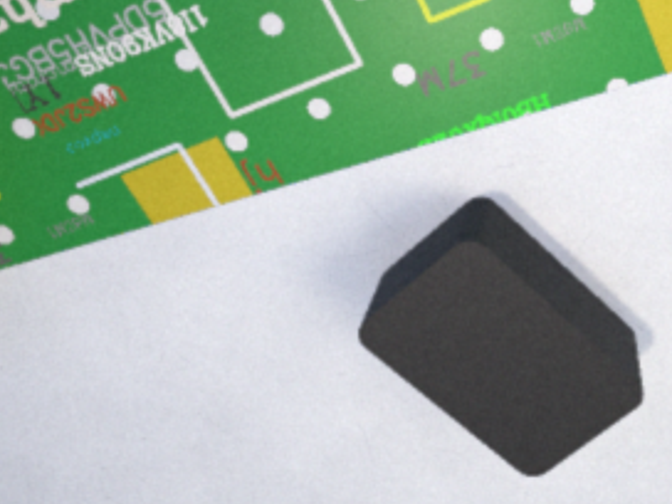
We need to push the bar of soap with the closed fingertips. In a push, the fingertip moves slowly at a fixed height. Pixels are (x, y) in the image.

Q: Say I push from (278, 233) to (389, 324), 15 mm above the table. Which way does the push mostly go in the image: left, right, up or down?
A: right

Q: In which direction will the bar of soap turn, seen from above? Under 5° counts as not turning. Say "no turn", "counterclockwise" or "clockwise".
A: counterclockwise
